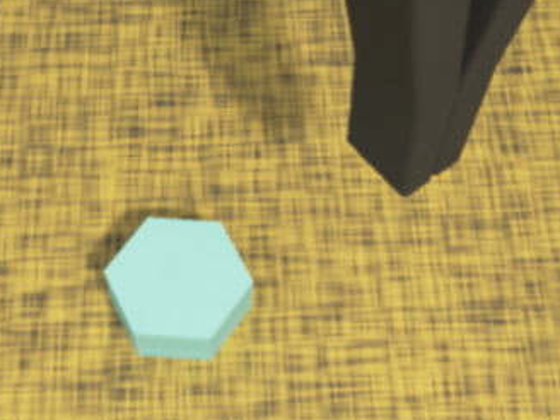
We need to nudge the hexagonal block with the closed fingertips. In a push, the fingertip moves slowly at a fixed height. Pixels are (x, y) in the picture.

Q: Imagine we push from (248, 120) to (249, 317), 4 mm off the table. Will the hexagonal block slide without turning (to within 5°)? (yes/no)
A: no
